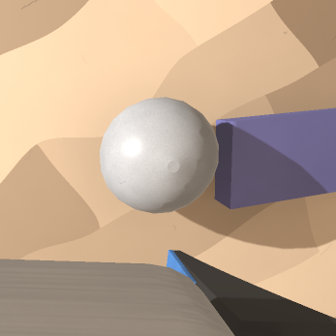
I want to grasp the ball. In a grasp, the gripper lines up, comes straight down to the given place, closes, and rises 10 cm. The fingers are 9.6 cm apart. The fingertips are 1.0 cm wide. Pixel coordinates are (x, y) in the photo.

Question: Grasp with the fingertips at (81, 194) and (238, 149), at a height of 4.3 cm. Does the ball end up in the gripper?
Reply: Yes.
